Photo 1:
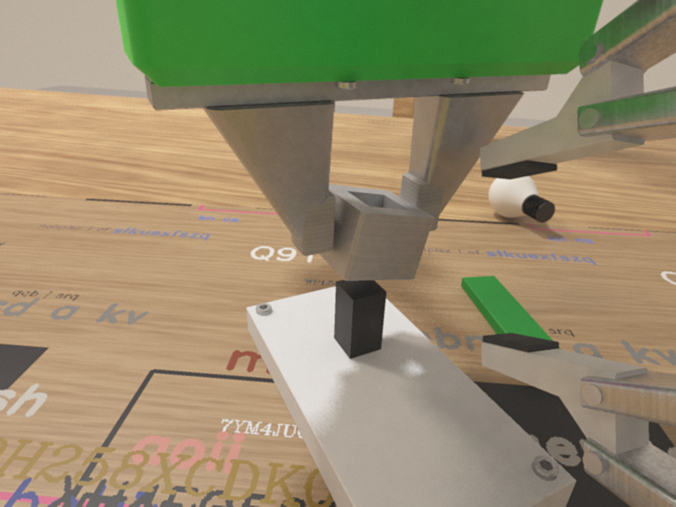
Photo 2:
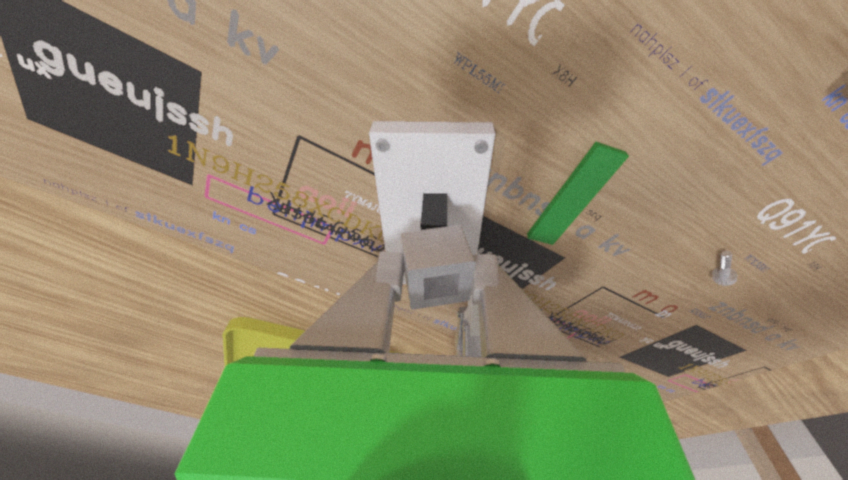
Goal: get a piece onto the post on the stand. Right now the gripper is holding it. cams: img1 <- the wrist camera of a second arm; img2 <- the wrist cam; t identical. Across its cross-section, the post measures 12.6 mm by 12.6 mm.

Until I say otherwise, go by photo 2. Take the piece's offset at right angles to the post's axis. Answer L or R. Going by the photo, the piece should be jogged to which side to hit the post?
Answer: R

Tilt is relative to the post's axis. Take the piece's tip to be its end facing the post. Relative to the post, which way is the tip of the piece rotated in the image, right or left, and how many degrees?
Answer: Left, 13 degrees

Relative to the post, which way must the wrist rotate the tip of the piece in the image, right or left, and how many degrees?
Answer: Right, 13 degrees
